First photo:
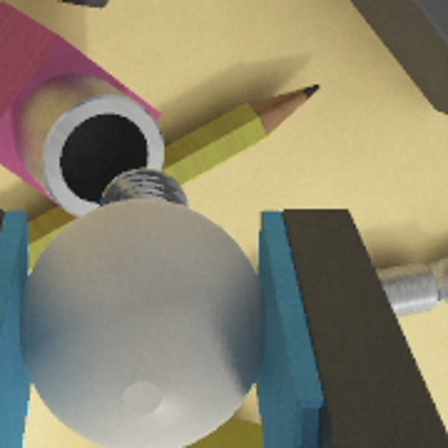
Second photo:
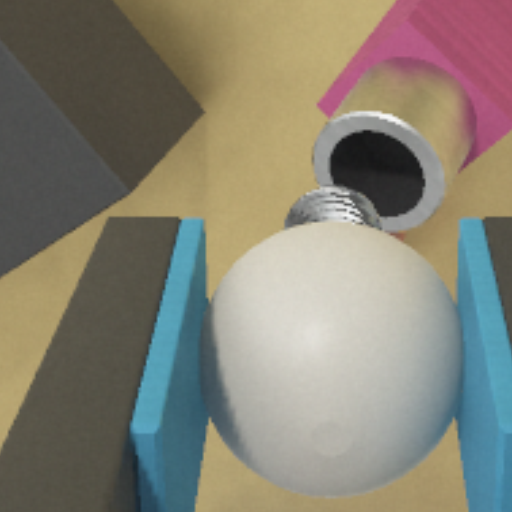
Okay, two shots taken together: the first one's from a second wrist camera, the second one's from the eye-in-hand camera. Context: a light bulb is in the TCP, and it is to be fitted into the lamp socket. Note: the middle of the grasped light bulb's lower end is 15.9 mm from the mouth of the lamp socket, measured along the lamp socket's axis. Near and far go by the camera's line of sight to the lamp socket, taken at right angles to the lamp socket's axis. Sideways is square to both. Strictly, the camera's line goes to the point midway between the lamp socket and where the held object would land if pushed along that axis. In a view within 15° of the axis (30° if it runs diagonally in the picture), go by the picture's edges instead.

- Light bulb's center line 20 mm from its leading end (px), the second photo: (332, 316)
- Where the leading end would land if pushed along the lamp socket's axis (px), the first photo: (105, 173)
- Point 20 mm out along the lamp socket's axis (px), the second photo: (321, 262)
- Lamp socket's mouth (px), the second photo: (376, 174)
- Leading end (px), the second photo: (333, 228)
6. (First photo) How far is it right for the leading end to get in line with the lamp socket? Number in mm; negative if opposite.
-0.1
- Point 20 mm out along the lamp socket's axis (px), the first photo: (154, 201)
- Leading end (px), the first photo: (144, 207)
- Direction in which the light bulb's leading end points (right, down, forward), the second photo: [0.00, -0.35, 0.94]
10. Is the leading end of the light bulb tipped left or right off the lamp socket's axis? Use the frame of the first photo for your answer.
Right
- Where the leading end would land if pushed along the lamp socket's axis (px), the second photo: (376, 160)
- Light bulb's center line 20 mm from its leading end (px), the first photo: (143, 287)
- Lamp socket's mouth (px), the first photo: (104, 158)
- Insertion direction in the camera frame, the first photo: [-0.35, -0.20, 0.92]
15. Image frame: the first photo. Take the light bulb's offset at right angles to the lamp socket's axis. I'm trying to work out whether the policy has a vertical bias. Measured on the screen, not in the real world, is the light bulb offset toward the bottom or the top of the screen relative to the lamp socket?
Bottom
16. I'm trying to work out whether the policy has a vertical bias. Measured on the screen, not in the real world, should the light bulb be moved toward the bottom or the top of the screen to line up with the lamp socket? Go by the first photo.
Top
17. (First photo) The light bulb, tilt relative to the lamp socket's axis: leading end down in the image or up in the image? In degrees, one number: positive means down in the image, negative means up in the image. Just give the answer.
-8
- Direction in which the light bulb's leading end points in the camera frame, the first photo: [0.00, -0.35, 0.94]
